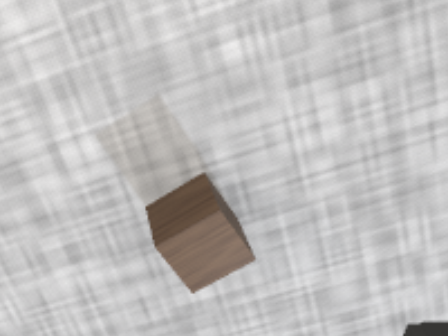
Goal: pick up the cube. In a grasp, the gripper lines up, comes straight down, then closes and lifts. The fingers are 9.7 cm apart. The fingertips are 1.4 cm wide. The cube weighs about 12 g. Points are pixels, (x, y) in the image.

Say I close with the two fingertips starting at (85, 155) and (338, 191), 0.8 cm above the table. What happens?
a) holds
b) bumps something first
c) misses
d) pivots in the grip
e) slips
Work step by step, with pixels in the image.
Way in: clear.
The fingers overlap it by 1.9 cm from their tips.
They meet a corner or a slope.
That's too steep for friction to hold.
Answer: e
